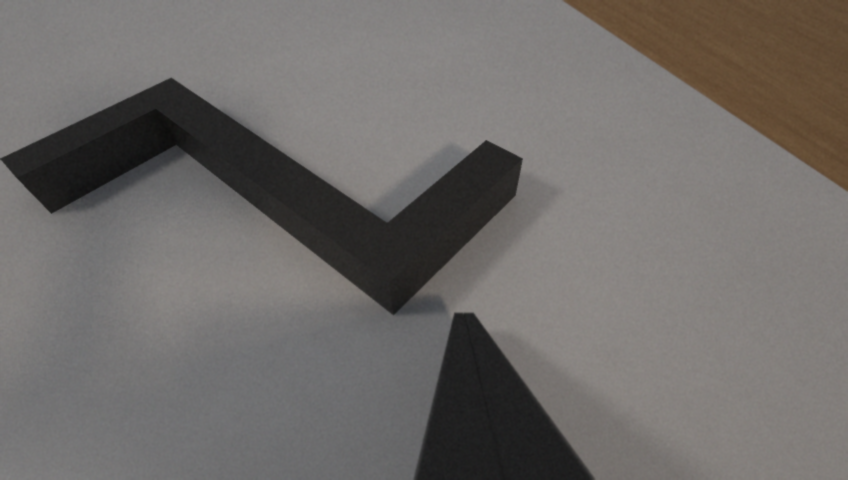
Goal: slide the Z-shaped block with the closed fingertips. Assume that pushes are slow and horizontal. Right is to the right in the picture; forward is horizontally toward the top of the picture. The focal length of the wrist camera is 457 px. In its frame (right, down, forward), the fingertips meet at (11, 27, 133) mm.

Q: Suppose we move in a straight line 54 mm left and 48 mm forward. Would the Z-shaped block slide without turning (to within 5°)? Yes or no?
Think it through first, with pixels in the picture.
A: The push goes from (463, 331) to (306, 212).
In the picture, it goes mostly left.
The center of mass is at (264, 177). Projected to the push's height, it's at (266, 182).
The push's line passes through the center of mass.
Pushing left, through the center of mass, slides it with almost no turn.
Answer: Yes

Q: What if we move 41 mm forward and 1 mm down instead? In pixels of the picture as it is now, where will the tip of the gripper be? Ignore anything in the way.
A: (456, 226)

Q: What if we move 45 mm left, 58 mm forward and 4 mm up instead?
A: (332, 184)

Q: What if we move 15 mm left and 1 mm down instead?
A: (410, 334)

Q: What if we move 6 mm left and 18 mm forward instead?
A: (441, 279)

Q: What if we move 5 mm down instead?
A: (462, 338)
